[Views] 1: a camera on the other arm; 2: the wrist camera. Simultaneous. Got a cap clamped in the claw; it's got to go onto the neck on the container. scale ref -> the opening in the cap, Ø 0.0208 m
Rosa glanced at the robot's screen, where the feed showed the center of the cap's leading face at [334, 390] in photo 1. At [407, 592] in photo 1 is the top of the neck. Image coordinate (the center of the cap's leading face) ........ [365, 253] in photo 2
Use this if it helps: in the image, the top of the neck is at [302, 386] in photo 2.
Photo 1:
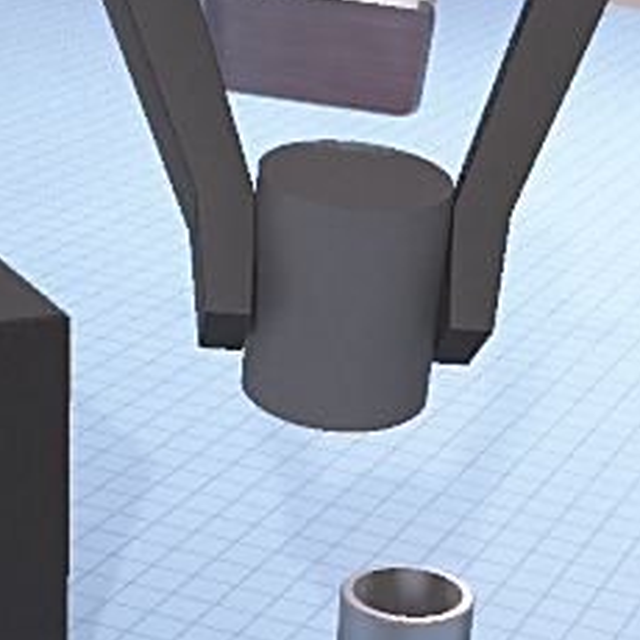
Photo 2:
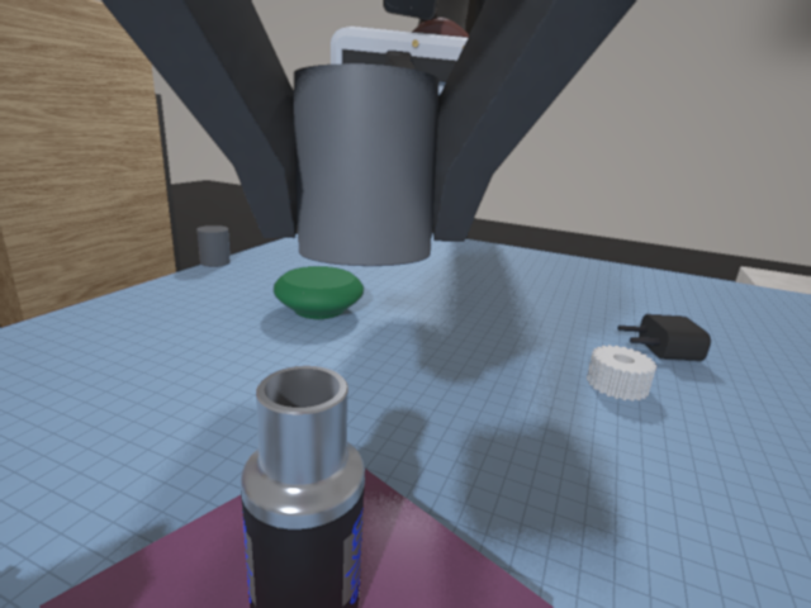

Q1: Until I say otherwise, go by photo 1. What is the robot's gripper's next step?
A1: Tilt the cap's top 5 degrees away from the viewer, pivoting on its lower end. Move the cap 12 mm to the right and 1 mm away from the viewer. Then guide it straight on.
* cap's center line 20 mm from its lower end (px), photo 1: [348, 255]
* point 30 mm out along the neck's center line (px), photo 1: [424, 398]
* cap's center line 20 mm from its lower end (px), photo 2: [366, 145]
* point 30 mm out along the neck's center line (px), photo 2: [300, 253]
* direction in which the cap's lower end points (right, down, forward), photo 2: [-0.03, 0.96, 0.28]
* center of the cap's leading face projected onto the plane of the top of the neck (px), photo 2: [360, 388]
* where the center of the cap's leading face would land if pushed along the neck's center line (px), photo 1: [321, 589]
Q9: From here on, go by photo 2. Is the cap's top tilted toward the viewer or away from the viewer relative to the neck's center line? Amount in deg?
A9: 5 degrees away
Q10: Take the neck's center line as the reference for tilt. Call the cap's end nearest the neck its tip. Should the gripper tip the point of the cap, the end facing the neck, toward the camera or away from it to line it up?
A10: Away from it
